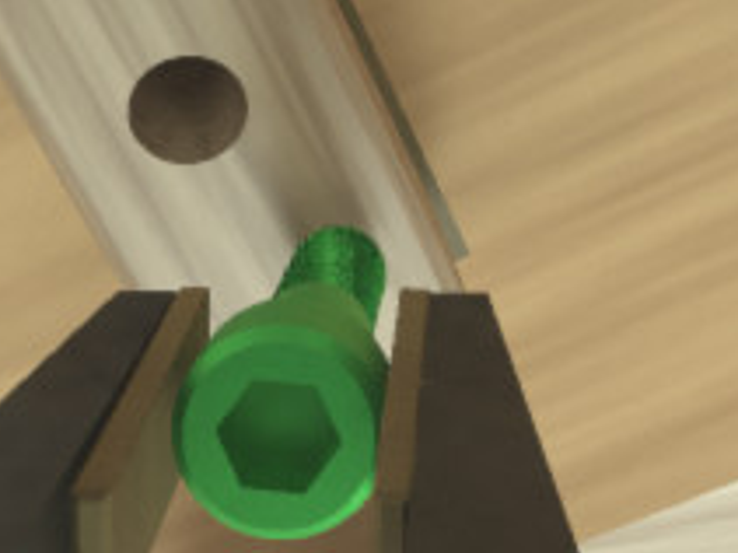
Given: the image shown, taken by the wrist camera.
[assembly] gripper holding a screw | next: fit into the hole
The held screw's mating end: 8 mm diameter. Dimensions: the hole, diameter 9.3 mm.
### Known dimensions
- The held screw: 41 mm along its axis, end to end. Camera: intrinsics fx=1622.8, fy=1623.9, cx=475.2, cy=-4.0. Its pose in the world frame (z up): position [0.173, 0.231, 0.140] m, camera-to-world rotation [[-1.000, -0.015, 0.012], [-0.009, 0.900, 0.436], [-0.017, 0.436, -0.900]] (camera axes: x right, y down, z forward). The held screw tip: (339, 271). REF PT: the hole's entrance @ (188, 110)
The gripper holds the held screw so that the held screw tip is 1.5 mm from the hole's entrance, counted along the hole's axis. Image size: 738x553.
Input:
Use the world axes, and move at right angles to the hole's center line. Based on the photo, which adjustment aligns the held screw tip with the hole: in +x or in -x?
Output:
+x
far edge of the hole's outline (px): (199, 163)
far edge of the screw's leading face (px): (345, 317)
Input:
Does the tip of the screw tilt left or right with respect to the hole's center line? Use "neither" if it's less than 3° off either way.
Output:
right
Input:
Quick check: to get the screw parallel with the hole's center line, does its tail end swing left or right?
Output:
right
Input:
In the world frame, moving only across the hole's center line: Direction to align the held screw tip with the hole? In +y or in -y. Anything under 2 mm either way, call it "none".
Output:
-y
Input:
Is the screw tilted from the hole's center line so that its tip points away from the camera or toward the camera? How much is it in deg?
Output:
19° away
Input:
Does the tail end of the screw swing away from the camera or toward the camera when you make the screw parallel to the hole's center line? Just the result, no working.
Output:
away
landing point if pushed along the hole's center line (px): (336, 262)
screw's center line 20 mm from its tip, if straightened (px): (376, 414)
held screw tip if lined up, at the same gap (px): (189, 118)
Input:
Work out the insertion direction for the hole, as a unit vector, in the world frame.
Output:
[0.22, 0.09, -0.97]
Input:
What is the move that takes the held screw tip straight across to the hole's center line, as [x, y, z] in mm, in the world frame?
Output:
[11.0, -14.8, 1.2]
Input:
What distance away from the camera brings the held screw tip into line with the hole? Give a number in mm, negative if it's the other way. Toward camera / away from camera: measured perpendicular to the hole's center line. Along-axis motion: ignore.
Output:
-16.0
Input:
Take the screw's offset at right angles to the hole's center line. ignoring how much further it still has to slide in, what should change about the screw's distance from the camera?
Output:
make it closer
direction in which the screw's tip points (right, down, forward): [0.00, -0.06, 1.00]
